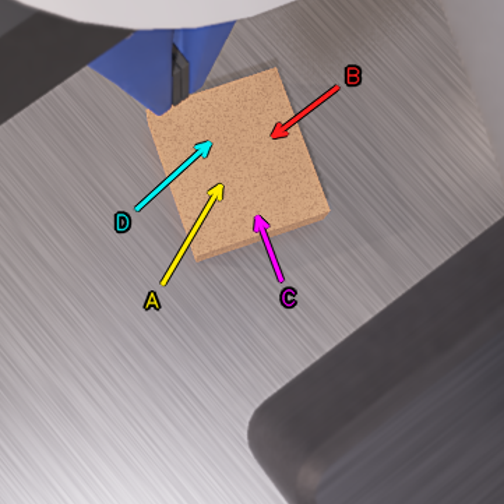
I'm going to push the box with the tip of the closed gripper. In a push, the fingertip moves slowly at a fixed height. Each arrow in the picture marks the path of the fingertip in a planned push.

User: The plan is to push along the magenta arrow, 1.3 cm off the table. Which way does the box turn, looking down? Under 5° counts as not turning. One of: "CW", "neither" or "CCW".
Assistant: neither
